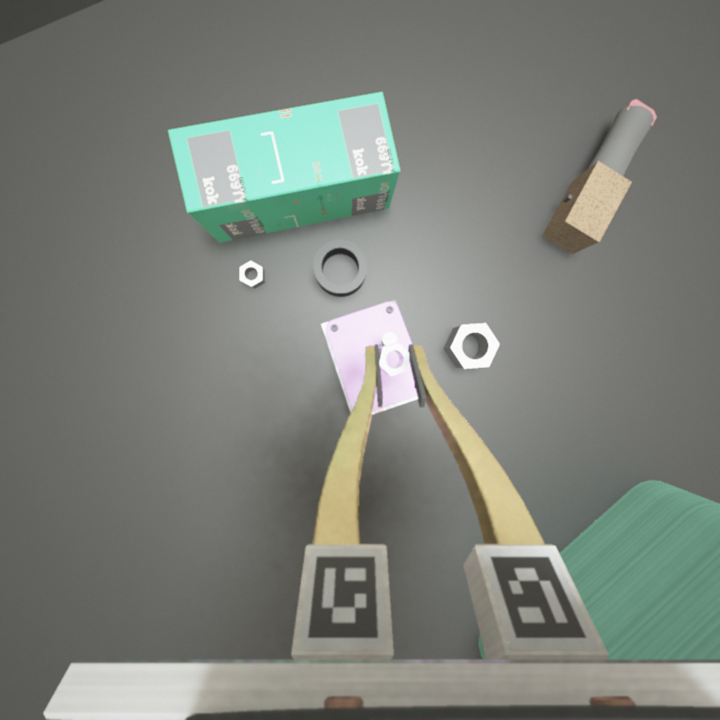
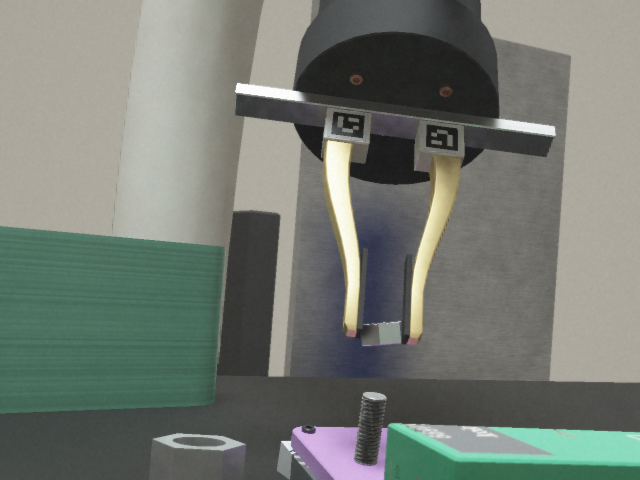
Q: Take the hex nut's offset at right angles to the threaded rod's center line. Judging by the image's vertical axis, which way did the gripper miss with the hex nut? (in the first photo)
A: Down
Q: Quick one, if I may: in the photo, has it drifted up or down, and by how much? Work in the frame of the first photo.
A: Down, 12.7 mm
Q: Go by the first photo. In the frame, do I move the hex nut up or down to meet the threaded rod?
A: up
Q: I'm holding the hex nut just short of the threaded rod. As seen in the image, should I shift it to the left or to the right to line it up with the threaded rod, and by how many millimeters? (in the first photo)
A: To the right, 1.6 mm
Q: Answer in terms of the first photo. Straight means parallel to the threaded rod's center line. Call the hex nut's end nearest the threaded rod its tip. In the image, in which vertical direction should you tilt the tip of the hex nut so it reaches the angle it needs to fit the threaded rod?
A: Down
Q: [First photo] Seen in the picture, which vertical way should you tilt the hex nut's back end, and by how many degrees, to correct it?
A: Up, 11.2°
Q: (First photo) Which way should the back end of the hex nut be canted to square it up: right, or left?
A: It should be canted left.
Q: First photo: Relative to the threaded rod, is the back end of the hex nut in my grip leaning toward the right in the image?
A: Yes
